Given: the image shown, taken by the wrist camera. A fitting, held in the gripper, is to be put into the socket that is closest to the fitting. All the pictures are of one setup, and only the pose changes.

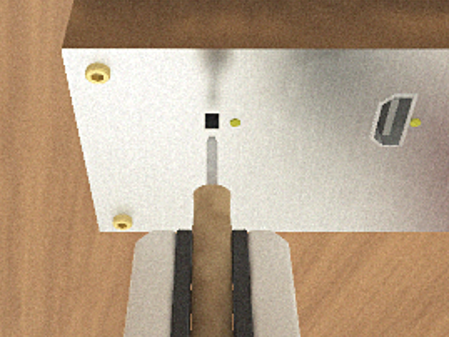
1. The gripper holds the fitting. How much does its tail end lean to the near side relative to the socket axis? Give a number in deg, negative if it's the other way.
0
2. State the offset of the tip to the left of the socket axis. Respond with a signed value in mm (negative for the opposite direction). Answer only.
0.0
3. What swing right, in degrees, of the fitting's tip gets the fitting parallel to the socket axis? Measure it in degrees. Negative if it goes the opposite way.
0
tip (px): (211, 138)
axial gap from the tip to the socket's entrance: 3.3 mm

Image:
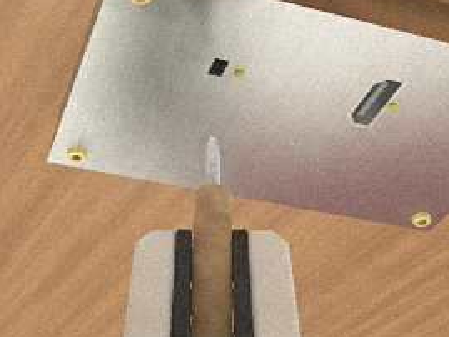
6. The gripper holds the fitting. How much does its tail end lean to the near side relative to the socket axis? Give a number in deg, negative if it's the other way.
0
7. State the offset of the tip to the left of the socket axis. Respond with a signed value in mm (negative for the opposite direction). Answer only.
1.0
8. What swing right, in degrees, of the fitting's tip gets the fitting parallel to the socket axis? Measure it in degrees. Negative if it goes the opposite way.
-1
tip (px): (213, 139)
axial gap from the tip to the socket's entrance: 11.3 mm
